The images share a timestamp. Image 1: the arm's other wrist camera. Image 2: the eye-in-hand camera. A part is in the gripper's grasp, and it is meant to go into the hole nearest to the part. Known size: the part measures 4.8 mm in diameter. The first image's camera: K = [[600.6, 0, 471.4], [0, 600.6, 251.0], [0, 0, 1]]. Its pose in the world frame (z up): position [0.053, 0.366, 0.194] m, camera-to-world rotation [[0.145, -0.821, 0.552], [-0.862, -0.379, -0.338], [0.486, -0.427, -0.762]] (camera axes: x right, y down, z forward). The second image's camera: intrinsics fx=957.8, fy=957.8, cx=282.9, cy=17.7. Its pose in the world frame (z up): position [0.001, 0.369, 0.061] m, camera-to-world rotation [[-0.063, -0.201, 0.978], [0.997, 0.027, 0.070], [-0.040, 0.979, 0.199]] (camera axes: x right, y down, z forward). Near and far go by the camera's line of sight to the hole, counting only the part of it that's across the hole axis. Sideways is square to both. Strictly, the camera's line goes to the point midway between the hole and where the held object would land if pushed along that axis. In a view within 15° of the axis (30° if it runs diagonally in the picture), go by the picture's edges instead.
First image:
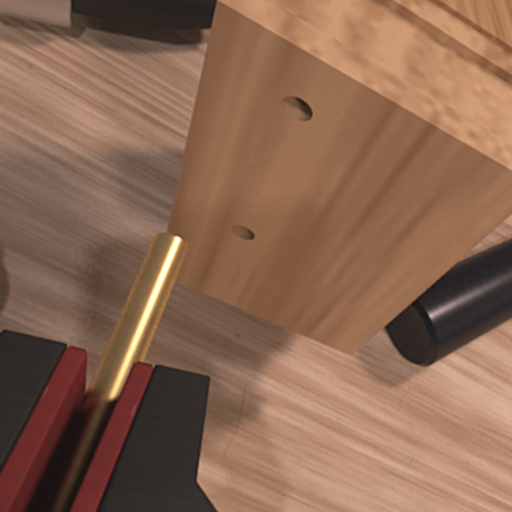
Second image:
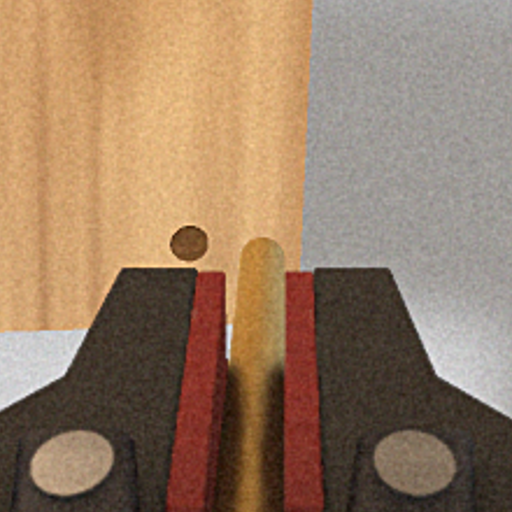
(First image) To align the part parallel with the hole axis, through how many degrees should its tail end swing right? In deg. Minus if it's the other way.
-8.2

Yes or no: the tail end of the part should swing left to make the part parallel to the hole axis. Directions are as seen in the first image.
Yes

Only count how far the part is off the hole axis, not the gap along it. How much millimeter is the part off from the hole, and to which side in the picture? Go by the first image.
5 mm to the left

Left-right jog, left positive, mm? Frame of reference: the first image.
-5 mm

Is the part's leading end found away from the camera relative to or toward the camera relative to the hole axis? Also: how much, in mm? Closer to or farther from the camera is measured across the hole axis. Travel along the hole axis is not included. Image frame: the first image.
Away, 11 mm

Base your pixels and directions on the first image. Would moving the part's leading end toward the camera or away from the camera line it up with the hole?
Toward

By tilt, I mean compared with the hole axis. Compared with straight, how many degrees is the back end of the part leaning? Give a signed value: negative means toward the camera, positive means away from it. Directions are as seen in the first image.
+1.7°

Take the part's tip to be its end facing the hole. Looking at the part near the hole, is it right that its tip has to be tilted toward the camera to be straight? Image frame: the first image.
No
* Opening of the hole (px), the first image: x=297, y=109
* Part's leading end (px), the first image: x=173, y=239
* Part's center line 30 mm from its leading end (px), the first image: x=84, y=449
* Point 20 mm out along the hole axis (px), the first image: x=243, y=201
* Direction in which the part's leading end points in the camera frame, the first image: [0.11, -0.86, 0.50]
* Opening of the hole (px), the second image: x=189, y=243
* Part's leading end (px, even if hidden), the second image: x=262, y=256
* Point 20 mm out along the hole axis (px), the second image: x=196, y=319
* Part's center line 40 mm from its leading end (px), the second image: x=249, y=499
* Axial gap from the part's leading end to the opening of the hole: 25 mm
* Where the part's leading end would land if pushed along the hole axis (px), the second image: x=240, y=173
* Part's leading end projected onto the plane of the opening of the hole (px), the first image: x=245, y=124

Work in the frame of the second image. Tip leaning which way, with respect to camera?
Away from the camera.

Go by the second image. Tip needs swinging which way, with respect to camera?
Toward the camera.
